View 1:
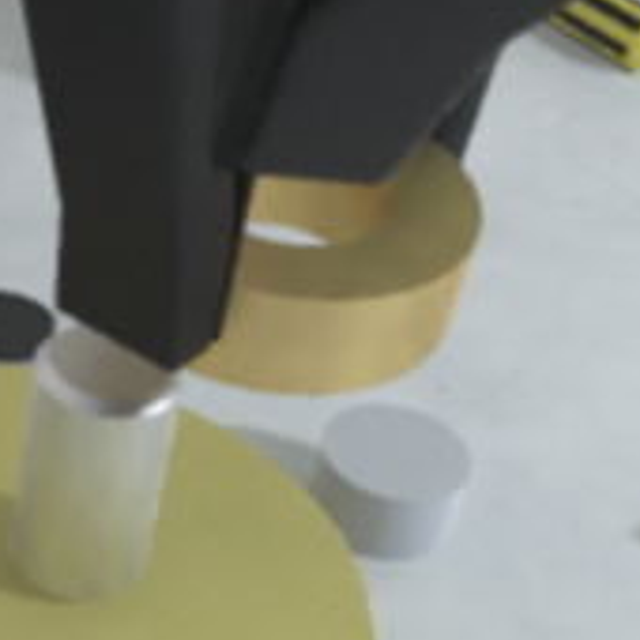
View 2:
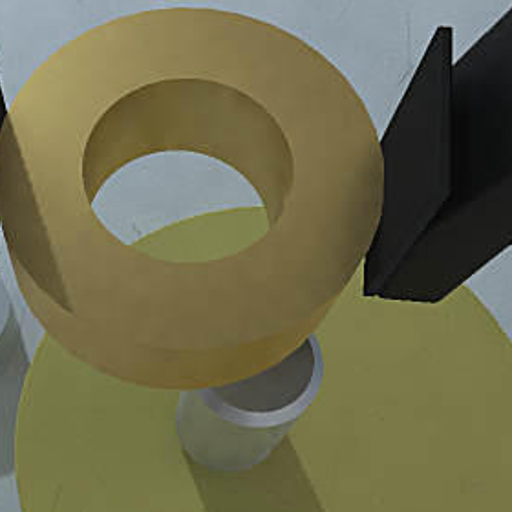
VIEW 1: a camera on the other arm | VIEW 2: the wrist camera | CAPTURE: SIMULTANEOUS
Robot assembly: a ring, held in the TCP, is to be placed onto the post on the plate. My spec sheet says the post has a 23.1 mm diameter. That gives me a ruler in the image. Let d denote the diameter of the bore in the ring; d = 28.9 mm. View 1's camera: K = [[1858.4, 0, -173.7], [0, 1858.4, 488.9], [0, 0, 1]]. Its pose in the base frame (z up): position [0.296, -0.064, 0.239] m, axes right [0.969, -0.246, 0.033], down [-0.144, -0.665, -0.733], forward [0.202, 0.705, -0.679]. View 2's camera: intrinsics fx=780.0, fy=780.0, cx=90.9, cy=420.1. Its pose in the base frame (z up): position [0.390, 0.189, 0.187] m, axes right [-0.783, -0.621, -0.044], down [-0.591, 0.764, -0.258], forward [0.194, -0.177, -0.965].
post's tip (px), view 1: (111, 360)
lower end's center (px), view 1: (268, 280)
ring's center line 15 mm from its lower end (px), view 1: (288, 196)
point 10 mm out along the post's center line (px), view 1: (120, 308)
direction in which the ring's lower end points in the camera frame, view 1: [-0.03, 0.72, 0.69]
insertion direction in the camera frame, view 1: [-0.03, 0.73, 0.68]
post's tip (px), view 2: (257, 359)
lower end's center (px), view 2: (177, 230)
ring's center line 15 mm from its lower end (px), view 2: (185, 175)
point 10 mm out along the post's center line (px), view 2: (267, 337)
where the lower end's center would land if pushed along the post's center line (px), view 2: (172, 272)
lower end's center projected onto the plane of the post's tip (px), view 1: (249, 358)

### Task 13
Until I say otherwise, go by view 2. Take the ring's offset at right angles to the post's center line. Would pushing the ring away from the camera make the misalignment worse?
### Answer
Yes

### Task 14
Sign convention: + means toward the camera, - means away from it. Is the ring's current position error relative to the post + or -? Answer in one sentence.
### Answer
The error is -.

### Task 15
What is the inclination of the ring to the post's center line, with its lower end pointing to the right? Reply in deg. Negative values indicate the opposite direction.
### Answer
-1

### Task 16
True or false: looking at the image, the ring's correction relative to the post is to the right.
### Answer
True

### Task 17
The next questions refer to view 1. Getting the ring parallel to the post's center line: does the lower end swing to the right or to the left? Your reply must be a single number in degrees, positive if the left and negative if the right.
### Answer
0
